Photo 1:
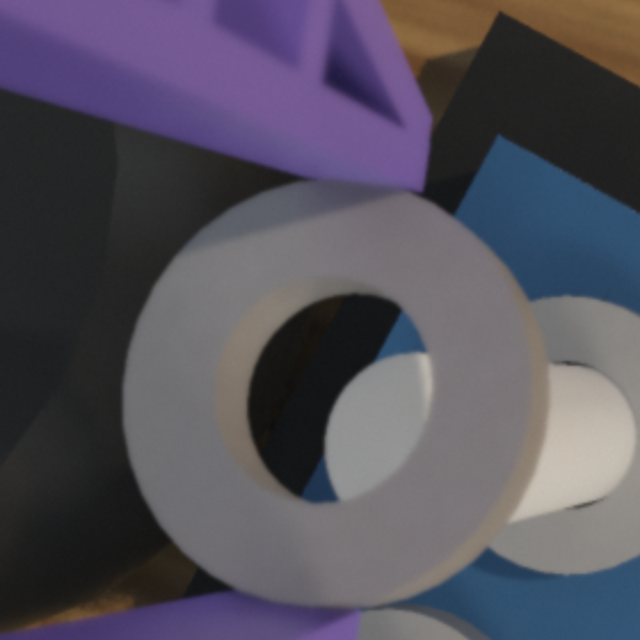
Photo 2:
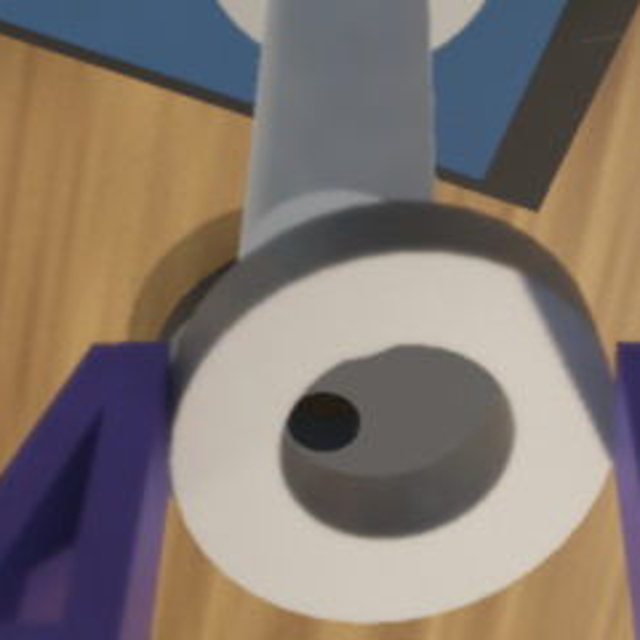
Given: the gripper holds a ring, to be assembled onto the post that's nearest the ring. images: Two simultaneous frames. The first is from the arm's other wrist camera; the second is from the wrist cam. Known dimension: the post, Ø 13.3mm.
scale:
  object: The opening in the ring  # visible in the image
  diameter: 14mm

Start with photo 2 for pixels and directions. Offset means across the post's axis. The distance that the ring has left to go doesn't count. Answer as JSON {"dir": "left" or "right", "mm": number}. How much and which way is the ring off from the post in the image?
{"dir": "right", "mm": 3}
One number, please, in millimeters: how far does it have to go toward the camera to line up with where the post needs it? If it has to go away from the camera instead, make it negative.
-1 mm
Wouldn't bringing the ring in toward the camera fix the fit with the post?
No
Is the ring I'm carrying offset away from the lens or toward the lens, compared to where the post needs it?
It's offset toward the lens.
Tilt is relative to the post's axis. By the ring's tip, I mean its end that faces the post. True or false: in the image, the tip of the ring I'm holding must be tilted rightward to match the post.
True
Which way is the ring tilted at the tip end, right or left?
Left
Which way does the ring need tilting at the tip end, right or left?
Right
